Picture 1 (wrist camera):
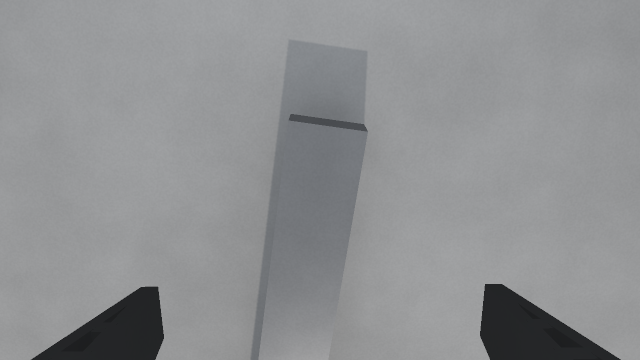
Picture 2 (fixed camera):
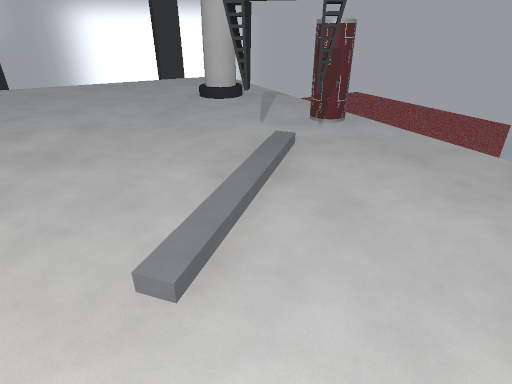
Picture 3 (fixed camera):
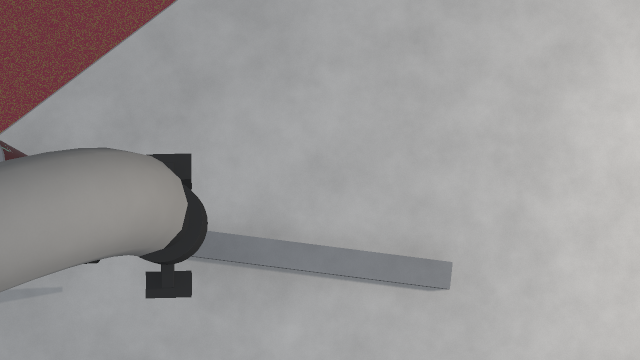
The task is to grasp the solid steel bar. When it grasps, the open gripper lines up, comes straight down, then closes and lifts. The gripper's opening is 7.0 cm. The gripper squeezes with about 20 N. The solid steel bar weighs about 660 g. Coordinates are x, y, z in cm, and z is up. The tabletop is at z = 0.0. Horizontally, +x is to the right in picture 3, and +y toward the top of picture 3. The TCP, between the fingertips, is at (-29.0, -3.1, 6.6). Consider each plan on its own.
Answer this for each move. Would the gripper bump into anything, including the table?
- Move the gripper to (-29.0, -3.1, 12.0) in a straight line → No.
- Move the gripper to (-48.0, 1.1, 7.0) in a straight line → Yes.
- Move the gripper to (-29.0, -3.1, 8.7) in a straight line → No.
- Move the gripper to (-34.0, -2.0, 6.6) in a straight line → No.
